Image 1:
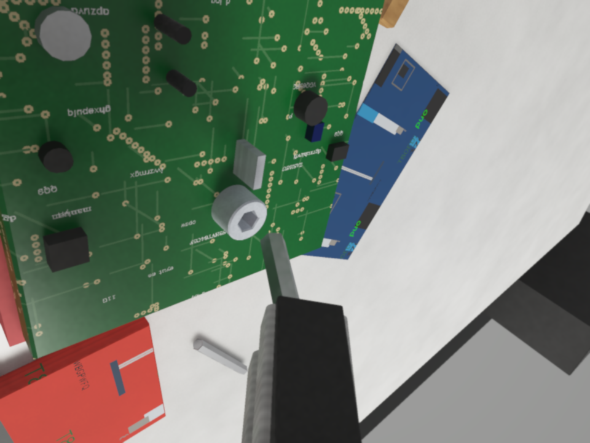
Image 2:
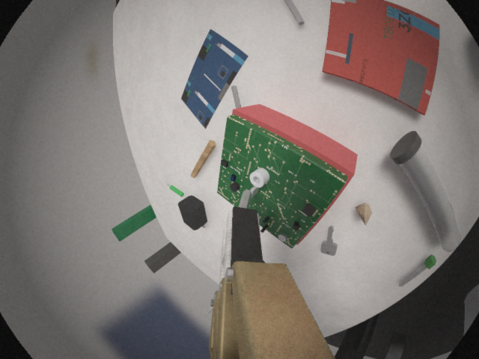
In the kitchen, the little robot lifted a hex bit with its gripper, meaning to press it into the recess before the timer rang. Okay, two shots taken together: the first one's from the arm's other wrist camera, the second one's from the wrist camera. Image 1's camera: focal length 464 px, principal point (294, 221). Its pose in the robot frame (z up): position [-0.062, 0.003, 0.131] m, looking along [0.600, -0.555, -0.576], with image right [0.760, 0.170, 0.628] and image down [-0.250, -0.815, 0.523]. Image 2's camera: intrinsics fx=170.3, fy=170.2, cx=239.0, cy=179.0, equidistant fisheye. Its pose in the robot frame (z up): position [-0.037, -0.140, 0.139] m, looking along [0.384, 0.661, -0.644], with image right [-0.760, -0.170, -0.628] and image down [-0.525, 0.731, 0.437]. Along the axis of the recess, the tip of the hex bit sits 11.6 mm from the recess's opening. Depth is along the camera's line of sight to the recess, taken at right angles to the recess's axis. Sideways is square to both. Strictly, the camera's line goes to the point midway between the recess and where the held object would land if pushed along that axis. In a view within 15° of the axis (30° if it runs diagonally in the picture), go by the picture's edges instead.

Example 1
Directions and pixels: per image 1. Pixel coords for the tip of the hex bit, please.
(272, 240)
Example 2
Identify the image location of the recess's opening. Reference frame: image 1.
(248, 221)
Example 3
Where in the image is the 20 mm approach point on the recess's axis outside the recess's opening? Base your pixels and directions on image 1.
(299, 267)
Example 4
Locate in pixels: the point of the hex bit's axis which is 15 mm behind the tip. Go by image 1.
(283, 290)
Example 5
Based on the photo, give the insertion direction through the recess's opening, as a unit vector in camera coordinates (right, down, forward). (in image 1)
[-0.63, -0.52, 0.58]
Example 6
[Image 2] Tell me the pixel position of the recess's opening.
(256, 180)
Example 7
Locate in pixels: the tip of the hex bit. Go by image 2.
(247, 192)
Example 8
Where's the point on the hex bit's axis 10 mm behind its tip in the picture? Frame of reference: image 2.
(244, 202)
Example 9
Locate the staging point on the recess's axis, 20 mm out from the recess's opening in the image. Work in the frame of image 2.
(237, 194)
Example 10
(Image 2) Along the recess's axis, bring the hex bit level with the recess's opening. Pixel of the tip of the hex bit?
(257, 184)
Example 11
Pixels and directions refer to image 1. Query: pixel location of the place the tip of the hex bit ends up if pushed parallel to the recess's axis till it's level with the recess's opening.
(243, 214)
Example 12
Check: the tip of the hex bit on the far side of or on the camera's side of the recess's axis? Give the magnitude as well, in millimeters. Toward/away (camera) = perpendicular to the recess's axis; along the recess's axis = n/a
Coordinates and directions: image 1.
Camera's side, 3 mm
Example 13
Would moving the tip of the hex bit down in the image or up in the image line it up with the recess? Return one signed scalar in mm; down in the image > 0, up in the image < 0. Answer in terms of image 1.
0
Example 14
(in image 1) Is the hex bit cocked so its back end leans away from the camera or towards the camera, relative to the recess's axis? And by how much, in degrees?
Towards, 14.0°
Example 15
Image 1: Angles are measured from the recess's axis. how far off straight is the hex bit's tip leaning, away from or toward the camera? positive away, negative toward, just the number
+14.0°
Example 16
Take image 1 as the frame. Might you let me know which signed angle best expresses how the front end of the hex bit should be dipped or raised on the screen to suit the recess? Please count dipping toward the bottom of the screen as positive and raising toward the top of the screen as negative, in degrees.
+24.1°
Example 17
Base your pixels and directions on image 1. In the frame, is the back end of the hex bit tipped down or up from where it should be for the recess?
down
